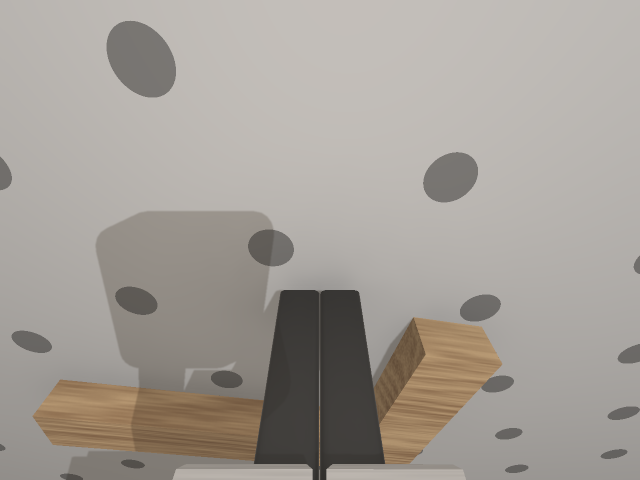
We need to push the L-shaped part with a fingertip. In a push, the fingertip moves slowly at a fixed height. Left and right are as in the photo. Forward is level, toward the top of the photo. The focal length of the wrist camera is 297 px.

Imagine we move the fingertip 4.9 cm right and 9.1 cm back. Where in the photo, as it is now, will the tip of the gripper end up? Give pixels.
[421, 443]

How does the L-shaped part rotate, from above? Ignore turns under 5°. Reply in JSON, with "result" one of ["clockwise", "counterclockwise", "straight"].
{"result": "clockwise"}

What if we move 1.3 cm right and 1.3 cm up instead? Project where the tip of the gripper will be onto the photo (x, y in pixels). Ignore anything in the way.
[366, 349]

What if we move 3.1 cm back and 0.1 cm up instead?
[319, 373]
